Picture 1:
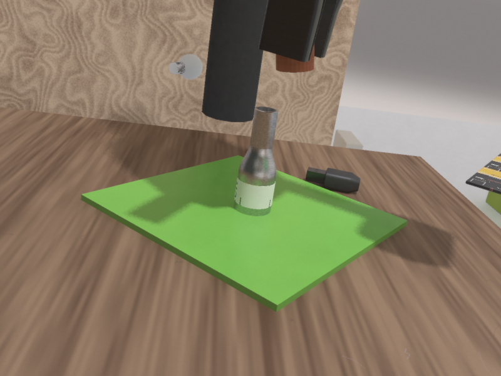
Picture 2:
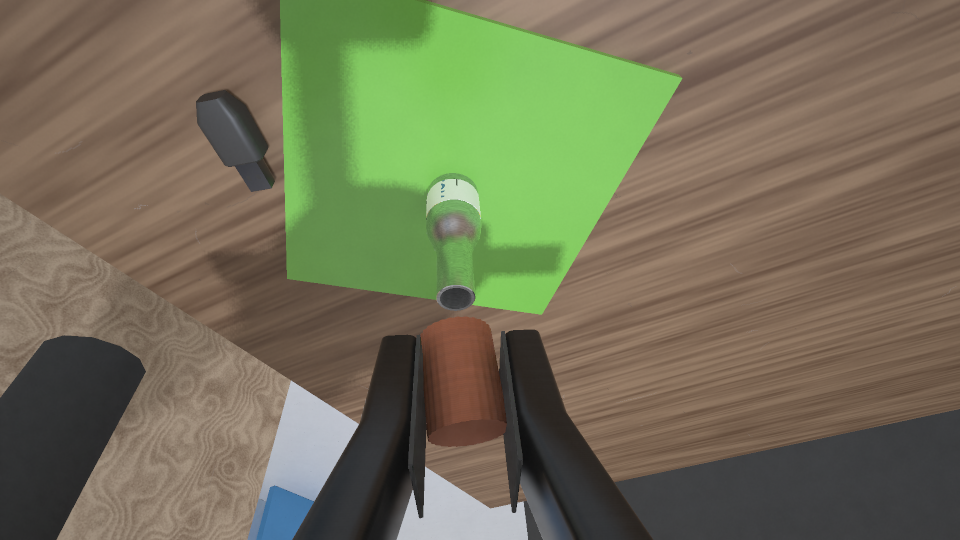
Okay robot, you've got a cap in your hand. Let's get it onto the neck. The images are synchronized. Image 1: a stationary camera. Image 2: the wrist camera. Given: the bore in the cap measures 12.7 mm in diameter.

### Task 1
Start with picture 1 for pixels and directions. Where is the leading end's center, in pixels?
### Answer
(294, 69)
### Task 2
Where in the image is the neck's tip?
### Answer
(266, 109)
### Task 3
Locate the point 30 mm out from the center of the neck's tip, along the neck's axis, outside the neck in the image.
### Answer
(275, 47)
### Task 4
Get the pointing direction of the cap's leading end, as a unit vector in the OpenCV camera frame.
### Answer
[0.03, 0.92, 0.39]
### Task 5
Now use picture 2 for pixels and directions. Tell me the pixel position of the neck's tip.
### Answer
(455, 298)
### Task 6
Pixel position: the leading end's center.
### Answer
(455, 335)
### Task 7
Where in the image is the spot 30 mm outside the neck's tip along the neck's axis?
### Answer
(458, 386)
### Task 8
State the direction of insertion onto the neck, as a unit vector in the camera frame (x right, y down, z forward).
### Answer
[-0.05, -0.70, 0.71]
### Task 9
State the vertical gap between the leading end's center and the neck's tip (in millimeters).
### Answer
22.0 mm
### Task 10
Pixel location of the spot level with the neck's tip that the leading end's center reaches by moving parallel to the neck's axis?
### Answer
(453, 273)
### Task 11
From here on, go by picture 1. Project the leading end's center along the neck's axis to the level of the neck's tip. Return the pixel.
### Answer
(287, 113)
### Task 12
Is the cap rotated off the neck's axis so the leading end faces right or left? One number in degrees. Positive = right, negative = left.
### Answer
9
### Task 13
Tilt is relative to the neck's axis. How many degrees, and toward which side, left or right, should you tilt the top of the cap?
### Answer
9 degrees, right
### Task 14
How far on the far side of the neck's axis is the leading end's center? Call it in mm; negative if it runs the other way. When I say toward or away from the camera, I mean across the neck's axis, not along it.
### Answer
-3.3
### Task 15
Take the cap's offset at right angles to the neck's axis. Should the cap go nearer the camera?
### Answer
No
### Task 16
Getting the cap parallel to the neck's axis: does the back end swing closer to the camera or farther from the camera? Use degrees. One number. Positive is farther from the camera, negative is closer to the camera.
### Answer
2
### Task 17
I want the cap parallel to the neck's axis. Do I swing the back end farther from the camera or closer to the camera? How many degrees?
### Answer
farther, 2 deg
